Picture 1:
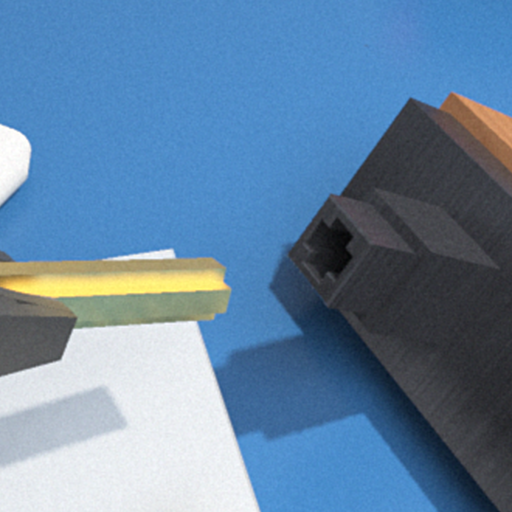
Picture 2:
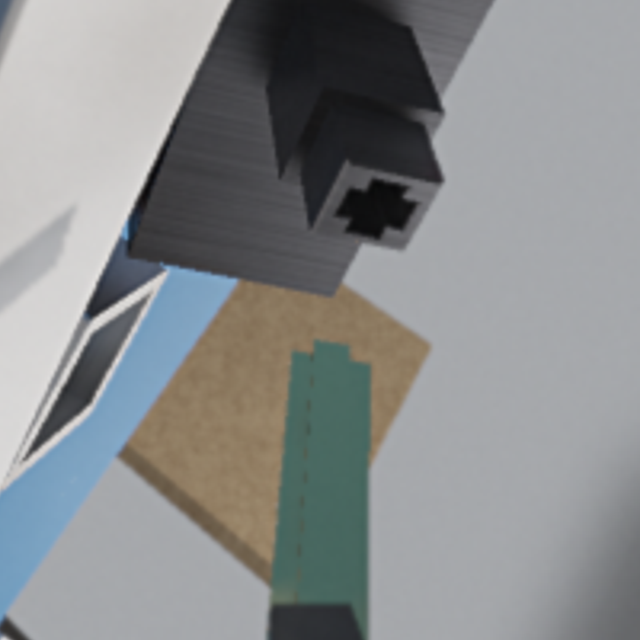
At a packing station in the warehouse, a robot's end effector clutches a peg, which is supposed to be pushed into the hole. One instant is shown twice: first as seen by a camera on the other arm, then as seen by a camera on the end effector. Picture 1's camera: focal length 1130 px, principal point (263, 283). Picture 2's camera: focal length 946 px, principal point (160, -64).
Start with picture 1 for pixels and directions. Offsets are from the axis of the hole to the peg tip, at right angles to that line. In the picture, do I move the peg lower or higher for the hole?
Move it higher in the picture.

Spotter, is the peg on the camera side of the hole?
No

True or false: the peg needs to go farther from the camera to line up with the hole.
False

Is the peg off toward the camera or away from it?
away

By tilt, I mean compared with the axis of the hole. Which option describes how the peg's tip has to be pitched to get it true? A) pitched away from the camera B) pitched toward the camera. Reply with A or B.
A

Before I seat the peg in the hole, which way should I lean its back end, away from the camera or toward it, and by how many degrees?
Toward the camera, by 5.9 degrees.

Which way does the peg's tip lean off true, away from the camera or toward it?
Toward

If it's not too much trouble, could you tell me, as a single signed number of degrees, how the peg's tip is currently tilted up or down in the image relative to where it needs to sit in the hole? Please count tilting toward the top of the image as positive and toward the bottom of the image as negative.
+9.9°

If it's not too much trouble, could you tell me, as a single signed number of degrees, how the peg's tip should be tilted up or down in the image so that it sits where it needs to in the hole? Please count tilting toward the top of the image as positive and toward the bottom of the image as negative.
-9.9°

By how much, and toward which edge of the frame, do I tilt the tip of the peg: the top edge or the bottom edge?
9.9° toward the bottom edge

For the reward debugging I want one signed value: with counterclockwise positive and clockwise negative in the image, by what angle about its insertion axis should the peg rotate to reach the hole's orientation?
-15.6°

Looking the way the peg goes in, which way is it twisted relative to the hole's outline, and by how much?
Counterclockwise, 15.6°
